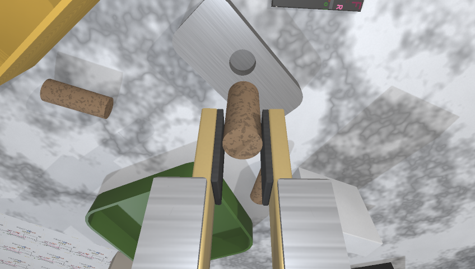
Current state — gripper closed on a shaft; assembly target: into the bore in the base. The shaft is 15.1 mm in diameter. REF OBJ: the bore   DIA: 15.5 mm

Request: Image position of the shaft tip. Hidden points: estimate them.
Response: (243, 95)
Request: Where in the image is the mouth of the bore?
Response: (242, 62)
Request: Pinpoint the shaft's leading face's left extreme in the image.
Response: (228, 95)
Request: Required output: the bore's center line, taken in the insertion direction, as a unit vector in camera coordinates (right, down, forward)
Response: [0.01, -0.59, 0.80]
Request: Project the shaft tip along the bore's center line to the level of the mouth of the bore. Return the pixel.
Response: (243, 70)
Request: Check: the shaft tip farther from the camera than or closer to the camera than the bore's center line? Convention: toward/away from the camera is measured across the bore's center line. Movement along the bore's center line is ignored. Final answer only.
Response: Farther
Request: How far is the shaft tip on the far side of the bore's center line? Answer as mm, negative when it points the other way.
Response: 4
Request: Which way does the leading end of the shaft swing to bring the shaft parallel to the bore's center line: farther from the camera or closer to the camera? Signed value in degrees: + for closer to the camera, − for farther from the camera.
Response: -2
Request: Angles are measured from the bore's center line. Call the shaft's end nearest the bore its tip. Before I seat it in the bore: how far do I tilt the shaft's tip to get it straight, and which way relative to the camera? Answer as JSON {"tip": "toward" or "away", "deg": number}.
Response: {"tip": "away", "deg": 2}
